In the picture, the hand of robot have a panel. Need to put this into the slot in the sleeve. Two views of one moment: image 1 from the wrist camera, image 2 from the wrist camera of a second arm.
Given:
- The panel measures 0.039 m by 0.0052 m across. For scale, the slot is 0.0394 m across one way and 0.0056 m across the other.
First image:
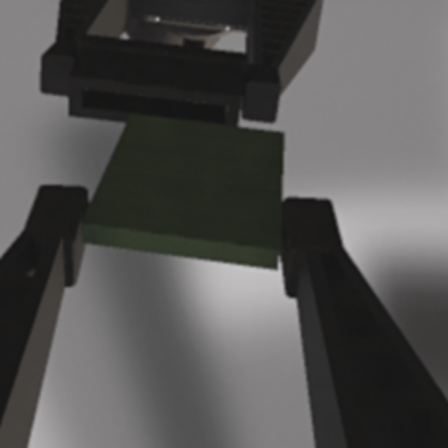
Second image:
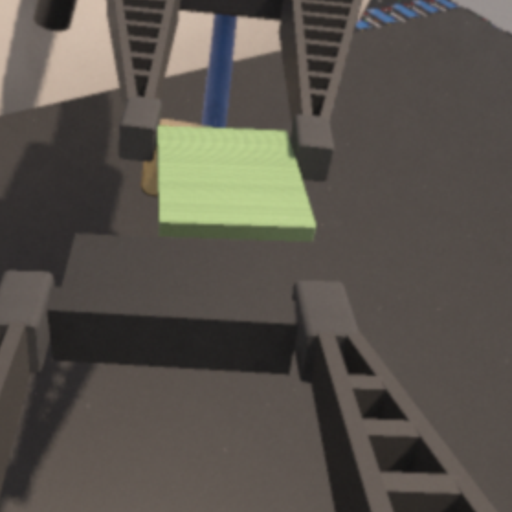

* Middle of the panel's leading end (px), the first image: (206, 131)
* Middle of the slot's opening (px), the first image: (154, 107)
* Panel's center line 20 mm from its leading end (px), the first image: (194, 178)
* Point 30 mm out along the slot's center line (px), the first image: (139, 173)
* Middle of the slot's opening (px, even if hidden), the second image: (177, 258)
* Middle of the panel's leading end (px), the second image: (237, 232)
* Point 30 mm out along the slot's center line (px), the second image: (183, 178)
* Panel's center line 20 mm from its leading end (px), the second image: (229, 181)
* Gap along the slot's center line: 12.2 mm
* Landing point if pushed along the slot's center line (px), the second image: (238, 268)
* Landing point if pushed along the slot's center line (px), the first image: (208, 106)

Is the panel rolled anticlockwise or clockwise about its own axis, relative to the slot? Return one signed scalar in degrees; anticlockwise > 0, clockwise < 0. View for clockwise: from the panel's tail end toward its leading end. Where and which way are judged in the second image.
3

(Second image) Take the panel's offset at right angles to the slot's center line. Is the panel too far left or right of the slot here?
right

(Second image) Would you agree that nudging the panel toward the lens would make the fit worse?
No

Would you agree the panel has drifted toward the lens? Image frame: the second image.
No

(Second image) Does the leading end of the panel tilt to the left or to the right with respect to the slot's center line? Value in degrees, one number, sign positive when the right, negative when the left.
5

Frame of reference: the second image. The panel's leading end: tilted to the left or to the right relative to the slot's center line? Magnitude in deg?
5° right
